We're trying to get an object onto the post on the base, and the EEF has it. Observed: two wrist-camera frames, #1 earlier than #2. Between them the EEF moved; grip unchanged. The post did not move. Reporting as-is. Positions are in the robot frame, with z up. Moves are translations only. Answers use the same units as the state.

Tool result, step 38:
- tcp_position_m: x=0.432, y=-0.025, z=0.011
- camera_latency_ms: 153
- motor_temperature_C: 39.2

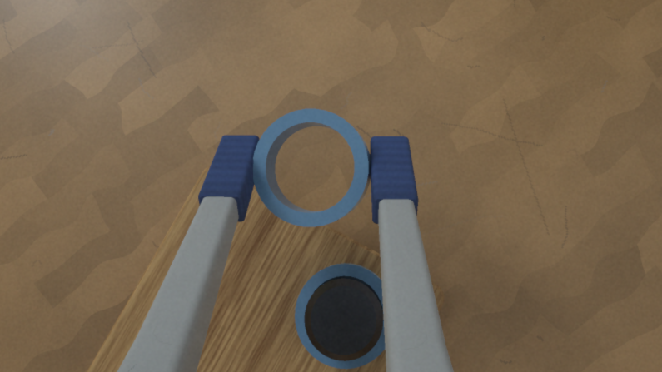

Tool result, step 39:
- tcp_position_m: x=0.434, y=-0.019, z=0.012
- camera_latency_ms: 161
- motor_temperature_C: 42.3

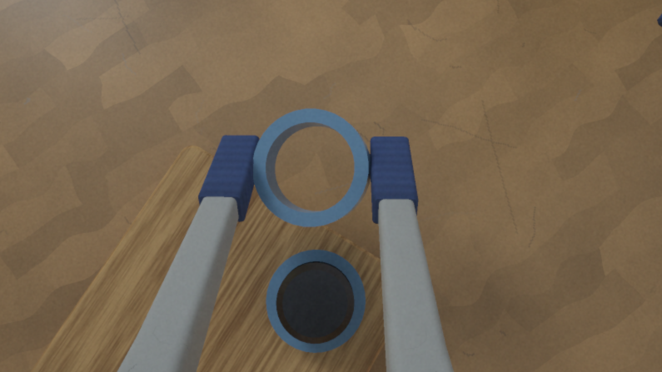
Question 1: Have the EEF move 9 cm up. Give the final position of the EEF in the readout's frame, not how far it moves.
x=0.434, y=-0.019, z=0.102
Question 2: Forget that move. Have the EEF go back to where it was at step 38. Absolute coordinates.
x=0.432, y=-0.025, z=0.011
